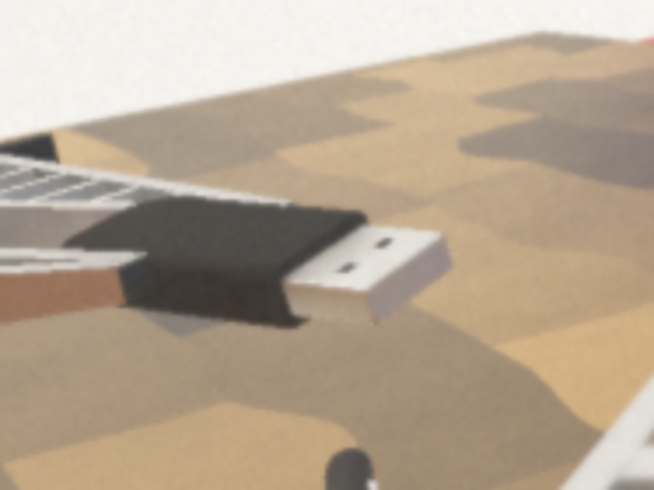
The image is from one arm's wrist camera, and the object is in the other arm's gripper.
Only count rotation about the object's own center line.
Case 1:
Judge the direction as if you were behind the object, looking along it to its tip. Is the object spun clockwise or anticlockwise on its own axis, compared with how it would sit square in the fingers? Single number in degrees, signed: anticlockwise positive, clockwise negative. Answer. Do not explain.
-11
